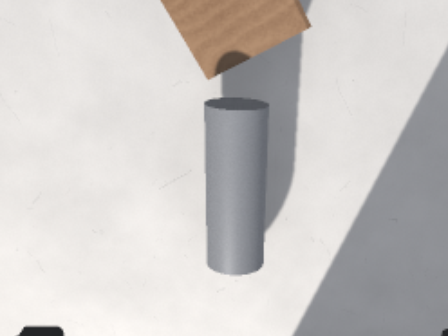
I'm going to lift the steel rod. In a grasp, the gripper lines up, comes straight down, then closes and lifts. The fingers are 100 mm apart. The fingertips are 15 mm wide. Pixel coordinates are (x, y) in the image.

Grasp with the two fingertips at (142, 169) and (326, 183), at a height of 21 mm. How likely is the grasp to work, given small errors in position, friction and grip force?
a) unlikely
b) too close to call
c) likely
b
